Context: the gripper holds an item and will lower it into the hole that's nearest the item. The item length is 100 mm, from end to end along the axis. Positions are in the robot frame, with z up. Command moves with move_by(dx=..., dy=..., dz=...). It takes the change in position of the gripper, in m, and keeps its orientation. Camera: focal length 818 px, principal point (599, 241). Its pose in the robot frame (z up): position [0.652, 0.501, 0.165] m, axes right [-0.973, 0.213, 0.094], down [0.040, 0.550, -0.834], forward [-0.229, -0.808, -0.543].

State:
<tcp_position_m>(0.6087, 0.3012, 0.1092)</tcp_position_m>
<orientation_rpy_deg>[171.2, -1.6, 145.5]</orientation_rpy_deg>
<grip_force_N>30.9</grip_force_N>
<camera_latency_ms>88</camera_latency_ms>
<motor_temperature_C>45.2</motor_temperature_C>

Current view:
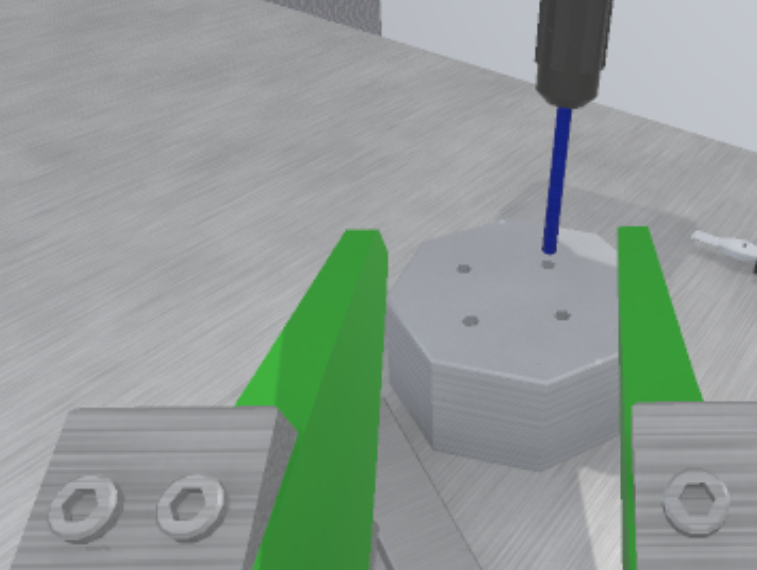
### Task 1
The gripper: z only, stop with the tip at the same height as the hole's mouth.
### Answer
move_by(dx=0.0000, dy=0.0000, dz=-0.0034)
